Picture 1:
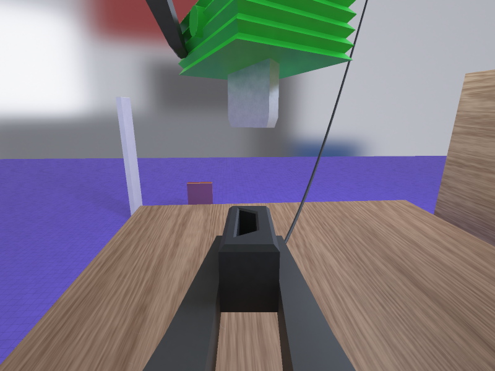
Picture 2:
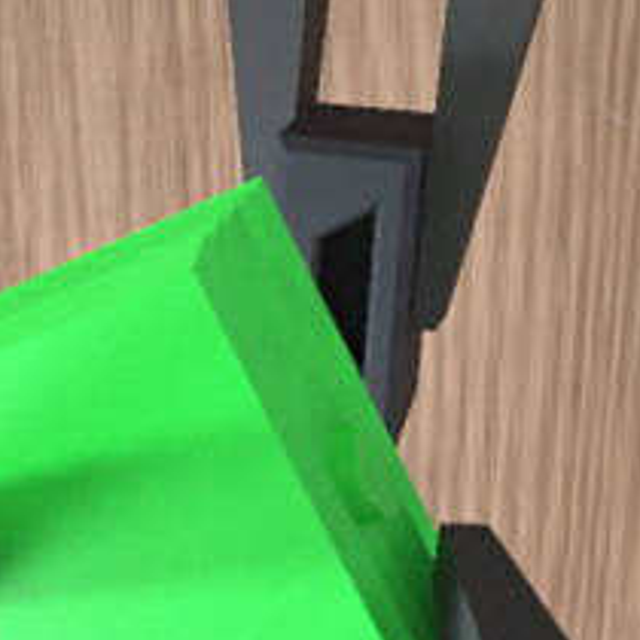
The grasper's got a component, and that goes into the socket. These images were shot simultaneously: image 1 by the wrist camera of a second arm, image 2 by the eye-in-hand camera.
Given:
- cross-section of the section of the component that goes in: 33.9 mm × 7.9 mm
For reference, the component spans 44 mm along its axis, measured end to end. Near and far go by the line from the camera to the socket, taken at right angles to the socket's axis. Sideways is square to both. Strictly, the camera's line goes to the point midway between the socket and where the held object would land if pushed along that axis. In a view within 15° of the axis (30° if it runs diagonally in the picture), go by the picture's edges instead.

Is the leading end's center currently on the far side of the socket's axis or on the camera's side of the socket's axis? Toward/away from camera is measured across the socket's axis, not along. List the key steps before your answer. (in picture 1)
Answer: Picture 1: leading end at (254, 127), socket at (247, 219)
Picture 2: leading end at (254, 399), socket at (340, 313)
Let g be the gap along the axis, d the offset away from picture 1's camera, and s the offset to the right in picture 1
s ≈ 3.0 mm
In picture 1 it looks 38.4 mm out along the axis: 0.94 g + 0.35 d = 38.4
In picture 2 it looks 15.1 mm out along the axis: 0.4 g + 0.84 d + 0.36 s = 15.1
Solving: g = 42.1 mm, d = -3.4 mm
Answer: camera's side
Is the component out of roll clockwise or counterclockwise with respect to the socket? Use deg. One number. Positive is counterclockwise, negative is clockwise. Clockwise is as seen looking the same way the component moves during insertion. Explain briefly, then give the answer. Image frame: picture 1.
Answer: Across its leading end, its midline runs from (246, 127) to (260, 127)
Matched to the socket, that would run from (245, 127) to (262, 127)
So it's rolled about 30° counterclockwise
Answer: 30
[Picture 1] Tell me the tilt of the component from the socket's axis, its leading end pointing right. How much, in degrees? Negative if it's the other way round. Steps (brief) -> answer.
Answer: Leading end at (254, 127)
30 mm back along its center line: (254, 49)
If it were straight, that would be at (254, 49)
The difference has a component of 0.2 px right
At about 2.53 px/mm, that's 0.2 / 2.53 = 0.1 mm
Its rear end leans asin(0.1 / 30) = 0° that way
Answer: 0
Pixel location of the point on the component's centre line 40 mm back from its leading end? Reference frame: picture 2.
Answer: (150, 562)
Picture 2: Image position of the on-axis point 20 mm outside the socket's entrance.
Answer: (313, 361)
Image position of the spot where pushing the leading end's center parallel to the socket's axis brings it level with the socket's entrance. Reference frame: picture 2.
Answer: (323, 289)
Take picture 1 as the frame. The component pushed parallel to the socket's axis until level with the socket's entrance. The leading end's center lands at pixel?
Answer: (253, 222)
